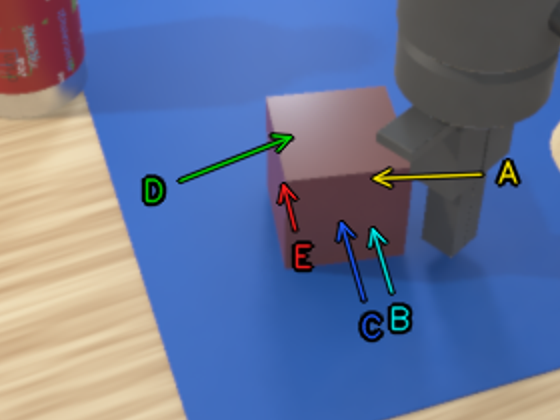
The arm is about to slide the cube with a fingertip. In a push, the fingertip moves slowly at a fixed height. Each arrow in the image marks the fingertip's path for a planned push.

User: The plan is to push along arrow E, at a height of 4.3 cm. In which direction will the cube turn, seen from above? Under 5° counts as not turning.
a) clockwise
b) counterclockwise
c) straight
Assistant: a
